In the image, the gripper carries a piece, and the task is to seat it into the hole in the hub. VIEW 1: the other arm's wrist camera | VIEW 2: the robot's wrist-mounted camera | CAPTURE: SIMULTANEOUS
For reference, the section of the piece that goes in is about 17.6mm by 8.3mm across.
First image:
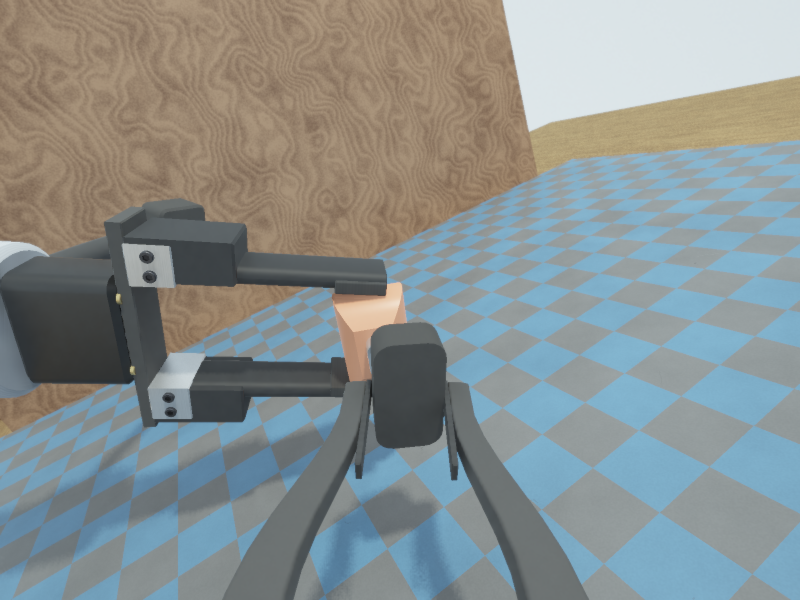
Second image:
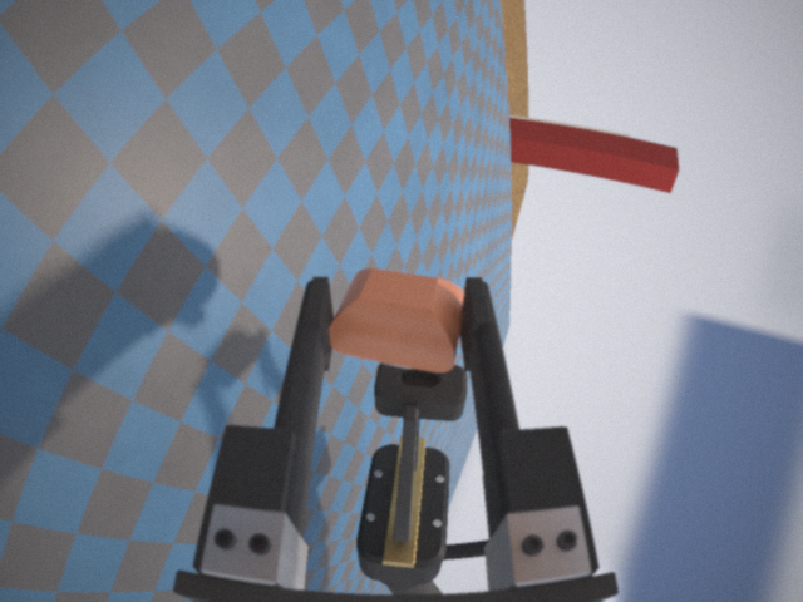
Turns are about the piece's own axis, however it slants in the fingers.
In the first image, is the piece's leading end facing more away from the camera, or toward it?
toward
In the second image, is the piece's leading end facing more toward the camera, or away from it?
away
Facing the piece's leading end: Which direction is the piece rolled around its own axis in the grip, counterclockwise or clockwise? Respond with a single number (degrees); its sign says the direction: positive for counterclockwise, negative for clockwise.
+13
